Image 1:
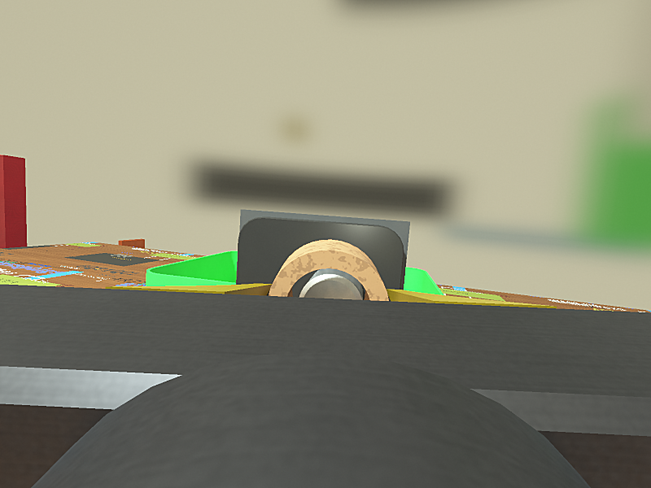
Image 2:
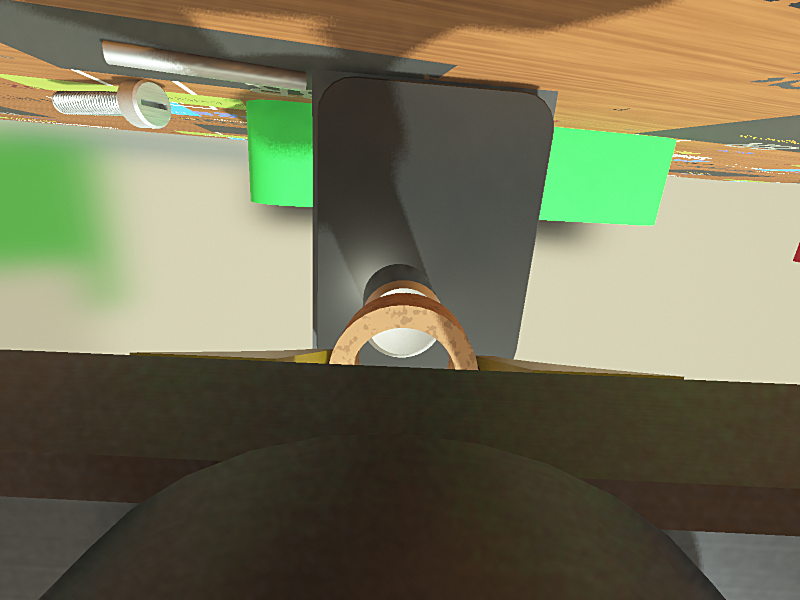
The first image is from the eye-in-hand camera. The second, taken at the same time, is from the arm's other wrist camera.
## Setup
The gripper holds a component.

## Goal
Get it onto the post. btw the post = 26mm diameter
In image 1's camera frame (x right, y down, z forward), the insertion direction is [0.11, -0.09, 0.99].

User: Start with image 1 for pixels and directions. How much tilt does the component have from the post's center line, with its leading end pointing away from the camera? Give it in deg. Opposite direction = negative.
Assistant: -4
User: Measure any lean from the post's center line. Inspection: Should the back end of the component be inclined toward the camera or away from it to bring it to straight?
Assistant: The back end should be inclined 4° toward the camera.
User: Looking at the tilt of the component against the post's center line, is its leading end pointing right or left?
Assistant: Left
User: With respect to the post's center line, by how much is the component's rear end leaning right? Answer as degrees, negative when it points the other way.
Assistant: +7
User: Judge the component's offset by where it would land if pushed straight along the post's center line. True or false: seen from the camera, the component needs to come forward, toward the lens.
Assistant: False
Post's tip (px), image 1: (329, 307)
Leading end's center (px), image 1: (328, 290)
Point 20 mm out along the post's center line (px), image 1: (323, 325)
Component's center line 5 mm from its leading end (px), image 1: (328, 295)
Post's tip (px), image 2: (403, 322)
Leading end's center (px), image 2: (404, 355)
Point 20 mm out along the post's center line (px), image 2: (408, 349)
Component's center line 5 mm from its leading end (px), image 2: (403, 361)
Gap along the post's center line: 6.3 mm
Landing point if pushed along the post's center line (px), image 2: (402, 346)
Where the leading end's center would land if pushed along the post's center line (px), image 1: (330, 286)
